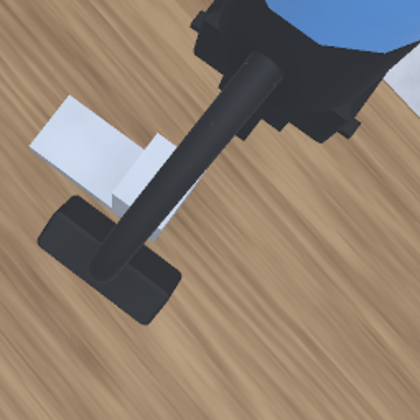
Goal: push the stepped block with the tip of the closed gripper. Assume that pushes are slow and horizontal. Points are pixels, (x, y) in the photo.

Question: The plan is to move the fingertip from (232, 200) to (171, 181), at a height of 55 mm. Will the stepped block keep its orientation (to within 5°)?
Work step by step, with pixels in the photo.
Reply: In the photo, it goes mostly left.
The center of mass is at (135, 179). Projected to the push's height, it's at (136, 171).
The push's line passes through the center of mass.
Pushing left, through the center of mass, slides it with almost no turn.
Answer: Yes.
